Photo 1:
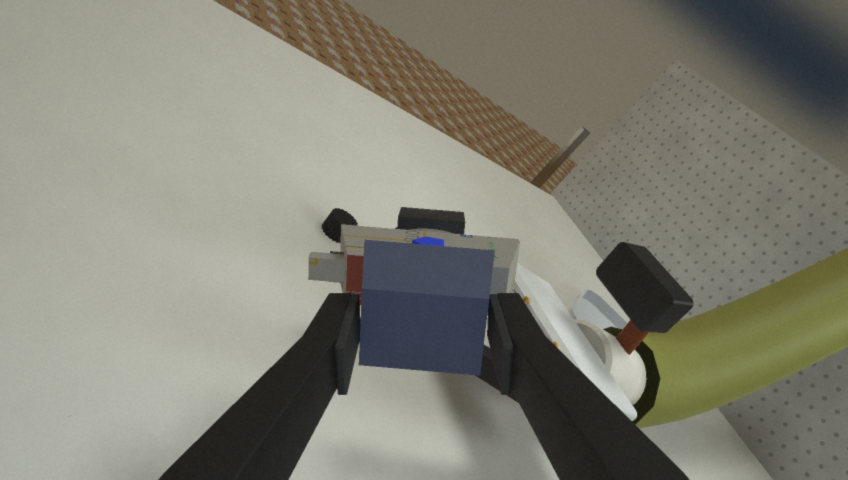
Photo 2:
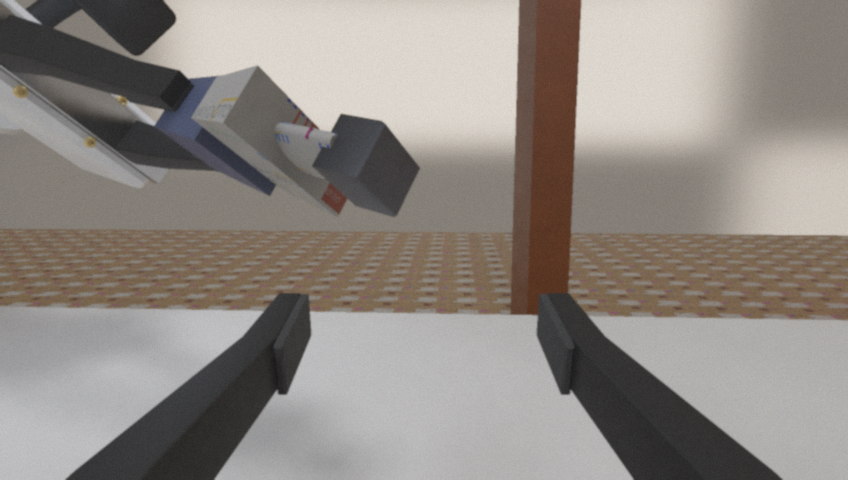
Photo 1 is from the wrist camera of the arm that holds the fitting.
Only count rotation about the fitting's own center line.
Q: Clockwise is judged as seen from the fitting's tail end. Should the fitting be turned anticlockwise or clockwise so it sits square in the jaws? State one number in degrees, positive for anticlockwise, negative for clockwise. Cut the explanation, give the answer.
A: 4

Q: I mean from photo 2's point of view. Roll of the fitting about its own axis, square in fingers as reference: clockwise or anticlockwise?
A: anticlockwise

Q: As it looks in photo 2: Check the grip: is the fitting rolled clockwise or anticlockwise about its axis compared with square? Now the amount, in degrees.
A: 4° anticlockwise

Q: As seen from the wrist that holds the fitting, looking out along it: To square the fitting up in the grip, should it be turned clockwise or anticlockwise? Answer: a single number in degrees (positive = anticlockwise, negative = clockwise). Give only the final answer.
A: 4
